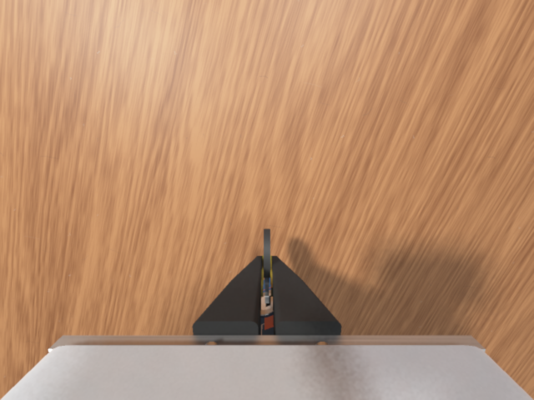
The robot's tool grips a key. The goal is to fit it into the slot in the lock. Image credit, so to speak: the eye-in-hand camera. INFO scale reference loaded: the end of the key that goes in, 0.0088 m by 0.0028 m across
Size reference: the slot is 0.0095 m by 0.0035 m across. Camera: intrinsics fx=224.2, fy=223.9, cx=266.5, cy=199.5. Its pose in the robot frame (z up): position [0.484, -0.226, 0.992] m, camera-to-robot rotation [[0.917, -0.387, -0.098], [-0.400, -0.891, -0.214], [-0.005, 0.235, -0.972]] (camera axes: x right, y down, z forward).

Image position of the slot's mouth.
[268, 301]
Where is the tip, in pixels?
[267, 301]
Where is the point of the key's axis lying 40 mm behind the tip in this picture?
[267, 245]
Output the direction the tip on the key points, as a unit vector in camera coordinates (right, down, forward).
[0.00, 0.97, 0.26]
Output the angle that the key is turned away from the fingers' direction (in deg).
90°
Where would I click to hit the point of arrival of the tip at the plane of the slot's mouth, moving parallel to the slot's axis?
[268, 304]
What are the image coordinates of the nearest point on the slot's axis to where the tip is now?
[267, 298]
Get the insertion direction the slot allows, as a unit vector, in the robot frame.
[0.00, -1.00, 0.00]
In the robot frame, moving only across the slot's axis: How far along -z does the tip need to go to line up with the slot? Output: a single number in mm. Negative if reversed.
+2.9
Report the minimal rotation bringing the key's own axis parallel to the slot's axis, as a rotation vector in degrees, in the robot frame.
[-1, 0, 24]
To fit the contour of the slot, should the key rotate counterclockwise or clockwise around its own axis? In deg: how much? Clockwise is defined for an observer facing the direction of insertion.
Unclear from this view: probably between 18° clockwise and 11° counterclockwise. A closer look or another angle would help.
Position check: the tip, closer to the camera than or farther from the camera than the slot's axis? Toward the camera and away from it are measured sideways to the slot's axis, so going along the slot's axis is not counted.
closer
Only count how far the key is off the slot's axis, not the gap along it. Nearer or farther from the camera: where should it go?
farther
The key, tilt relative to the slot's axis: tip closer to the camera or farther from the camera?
farther
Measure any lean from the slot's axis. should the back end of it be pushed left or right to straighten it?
left
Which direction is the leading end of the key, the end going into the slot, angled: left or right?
left
